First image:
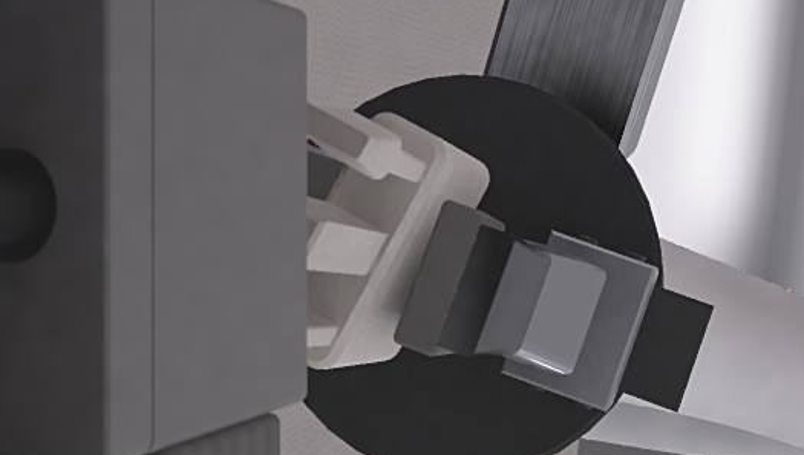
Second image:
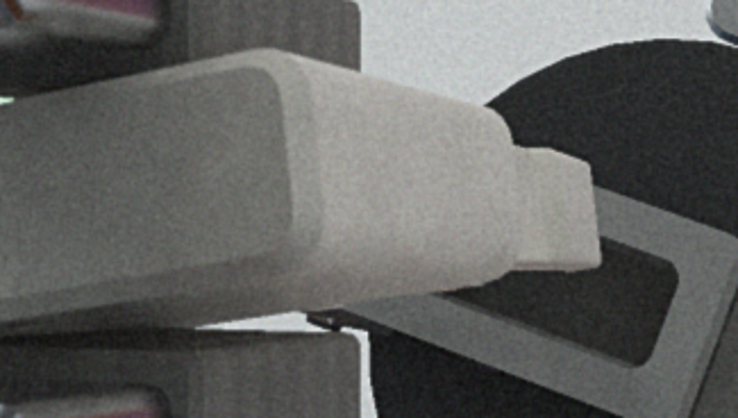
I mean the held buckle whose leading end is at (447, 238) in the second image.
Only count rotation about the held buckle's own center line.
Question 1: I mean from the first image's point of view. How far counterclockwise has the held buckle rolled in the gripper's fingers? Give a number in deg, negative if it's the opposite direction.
-9
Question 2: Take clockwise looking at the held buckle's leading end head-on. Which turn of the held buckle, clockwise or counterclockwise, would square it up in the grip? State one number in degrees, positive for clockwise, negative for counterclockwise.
-9
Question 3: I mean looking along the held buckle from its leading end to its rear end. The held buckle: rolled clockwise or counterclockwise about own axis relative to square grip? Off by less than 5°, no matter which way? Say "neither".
clockwise
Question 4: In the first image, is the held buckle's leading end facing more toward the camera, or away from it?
toward
